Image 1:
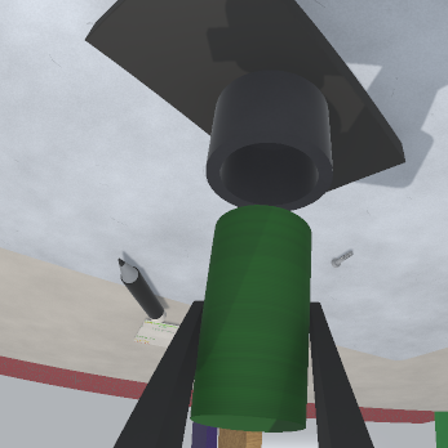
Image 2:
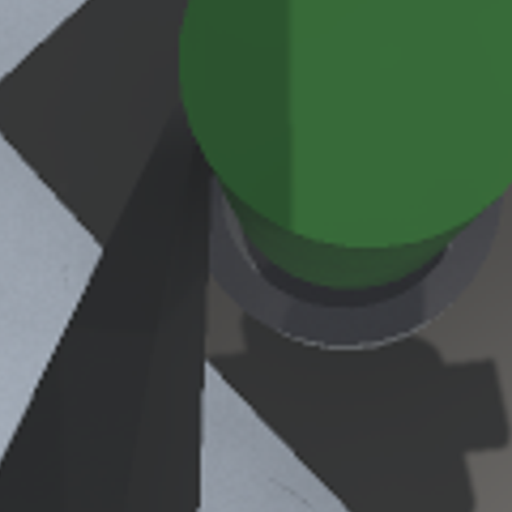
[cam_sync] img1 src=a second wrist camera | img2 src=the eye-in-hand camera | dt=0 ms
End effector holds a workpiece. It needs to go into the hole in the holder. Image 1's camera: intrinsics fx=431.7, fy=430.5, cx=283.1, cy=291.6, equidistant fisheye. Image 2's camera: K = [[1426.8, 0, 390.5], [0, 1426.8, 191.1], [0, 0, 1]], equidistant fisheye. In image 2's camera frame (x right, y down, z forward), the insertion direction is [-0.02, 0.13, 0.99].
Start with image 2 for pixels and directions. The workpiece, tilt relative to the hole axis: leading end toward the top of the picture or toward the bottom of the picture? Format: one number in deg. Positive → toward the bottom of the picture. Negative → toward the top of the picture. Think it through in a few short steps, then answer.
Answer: Leading end at (349, 162)
50 mm back along its center line: (366, 67)
If it were straight, that would be at (341, 62)
The difference has a component of 4.7 px toward the bottom of the picture
At about 13.08 px/mm, that's 4.7 / 13.08 = 0.4 mm
Its back end leans asin(0.4 / 50) = 0° that way
So: 0
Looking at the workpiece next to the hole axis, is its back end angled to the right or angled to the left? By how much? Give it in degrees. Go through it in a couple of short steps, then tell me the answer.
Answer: Leading end at (349, 162)
50 mm back along its center line: (366, 67)
If it were straight, that would be at (341, 62)
The difference has a component of 25.5 px to the right
At about 13.42 px/mm, that's 25.5 / 13.42 = 1.9 mm
Its back end leans asin(1.9 / 50) = 2° that way, so its leading end points to the left
So: Right, 2 degrees
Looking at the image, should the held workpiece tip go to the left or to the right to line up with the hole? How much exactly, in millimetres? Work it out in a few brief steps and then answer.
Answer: Leading end at (349, 162), hole at (343, 185)
Gap along the axis ≈ 21.8 mm
Pushed straight in, it lands at (352, 188)
Its miss has a component of 8.4 px to the right
Scale that way ≈ 8.05 px/mm
Offset = 8.4 / 8.05 = 1.0 mm
So: Left, 1.0 mm
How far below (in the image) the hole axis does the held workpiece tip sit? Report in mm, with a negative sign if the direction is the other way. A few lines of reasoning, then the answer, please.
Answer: Leading end at (349, 162), hole at (343, 185)
Gap along the axis ≈ 21.8 mm
Pushed straight in, it lands at (352, 188)
Its miss has a component of 3.7 px toward the bottom of the picture
Scale that way ≈ 7.98 px/mm
Offset = 3.7 / 7.98 = 0.5 mm
So: 0.5
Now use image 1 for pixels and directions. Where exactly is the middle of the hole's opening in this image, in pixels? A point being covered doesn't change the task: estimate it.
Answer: (269, 176)
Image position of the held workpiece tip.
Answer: (263, 234)
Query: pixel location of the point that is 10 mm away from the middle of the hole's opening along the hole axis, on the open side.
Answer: (268, 202)
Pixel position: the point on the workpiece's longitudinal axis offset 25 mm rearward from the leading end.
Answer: (256, 315)
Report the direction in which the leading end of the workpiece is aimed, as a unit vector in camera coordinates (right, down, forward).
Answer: [0.05, -0.90, 0.43]
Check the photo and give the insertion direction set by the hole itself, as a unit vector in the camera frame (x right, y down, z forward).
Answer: [0.01, -0.91, 0.42]
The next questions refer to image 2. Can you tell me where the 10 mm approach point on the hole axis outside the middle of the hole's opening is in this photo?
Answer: (342, 173)
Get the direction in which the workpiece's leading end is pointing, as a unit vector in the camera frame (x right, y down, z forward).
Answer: [-0.05, 0.12, 0.99]
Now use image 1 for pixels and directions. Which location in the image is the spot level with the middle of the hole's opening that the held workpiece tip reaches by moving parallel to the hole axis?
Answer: (265, 175)
